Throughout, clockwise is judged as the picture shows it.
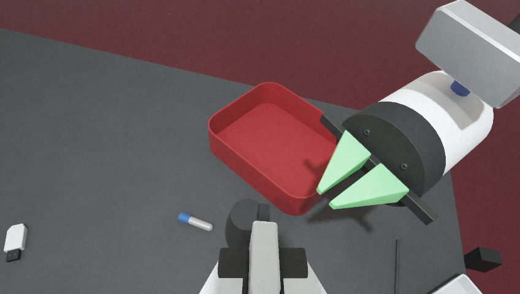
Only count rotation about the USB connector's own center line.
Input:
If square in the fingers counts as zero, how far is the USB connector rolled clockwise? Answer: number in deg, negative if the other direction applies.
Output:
6.7
